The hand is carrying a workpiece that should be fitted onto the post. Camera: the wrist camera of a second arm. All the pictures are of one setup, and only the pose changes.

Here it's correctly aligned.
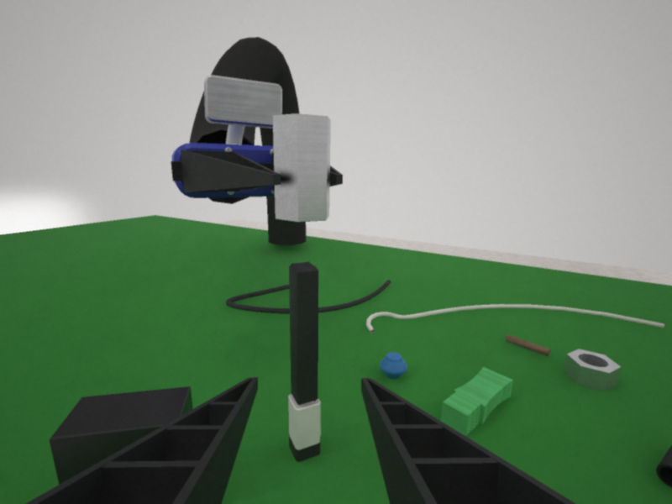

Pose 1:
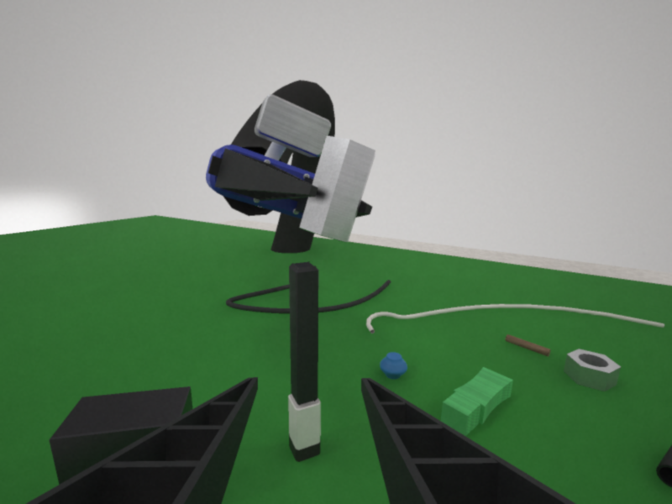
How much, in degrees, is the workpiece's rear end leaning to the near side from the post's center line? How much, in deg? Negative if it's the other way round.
-7

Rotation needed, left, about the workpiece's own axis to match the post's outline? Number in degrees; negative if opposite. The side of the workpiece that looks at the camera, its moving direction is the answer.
-3

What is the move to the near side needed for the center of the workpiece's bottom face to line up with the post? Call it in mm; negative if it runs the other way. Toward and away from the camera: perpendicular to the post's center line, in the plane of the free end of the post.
4.0
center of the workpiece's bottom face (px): [324, 234]

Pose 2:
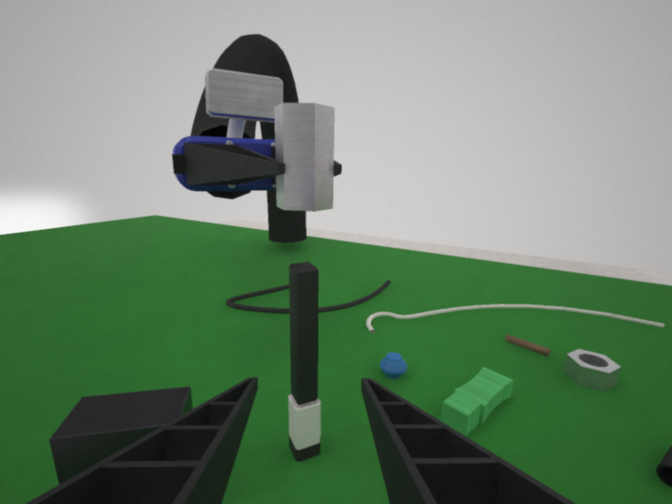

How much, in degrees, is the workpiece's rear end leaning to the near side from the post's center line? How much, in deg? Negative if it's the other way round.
0

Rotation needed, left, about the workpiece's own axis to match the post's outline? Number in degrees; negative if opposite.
-31

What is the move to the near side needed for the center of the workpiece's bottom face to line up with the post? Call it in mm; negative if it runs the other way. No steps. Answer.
1.3
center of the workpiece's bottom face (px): [304, 207]

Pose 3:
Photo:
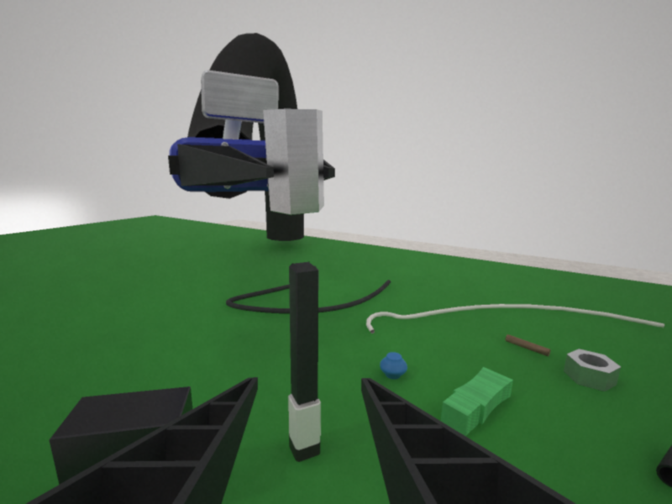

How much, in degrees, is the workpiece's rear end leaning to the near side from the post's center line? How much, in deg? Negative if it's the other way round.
5

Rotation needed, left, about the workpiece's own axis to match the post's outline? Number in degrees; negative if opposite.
-4

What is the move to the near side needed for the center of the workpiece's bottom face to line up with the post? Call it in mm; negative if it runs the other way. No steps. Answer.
7.1
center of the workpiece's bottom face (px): [298, 208]

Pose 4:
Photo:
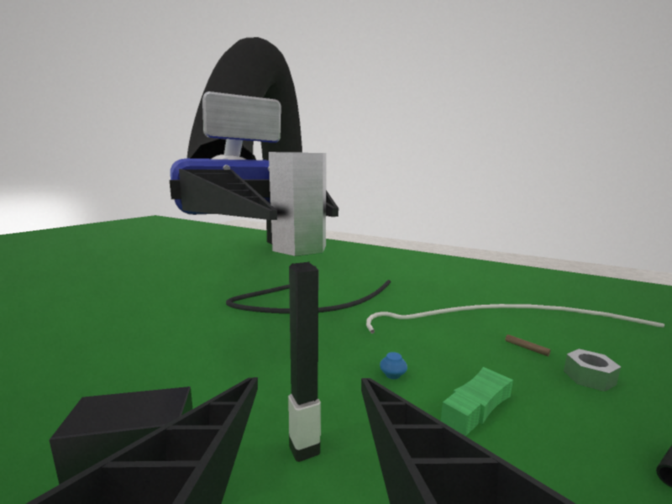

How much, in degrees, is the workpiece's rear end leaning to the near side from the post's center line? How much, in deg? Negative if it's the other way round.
1

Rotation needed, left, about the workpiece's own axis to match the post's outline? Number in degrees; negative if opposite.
0

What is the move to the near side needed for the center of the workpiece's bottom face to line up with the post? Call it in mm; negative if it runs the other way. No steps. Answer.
-1.0
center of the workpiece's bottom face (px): [300, 248]
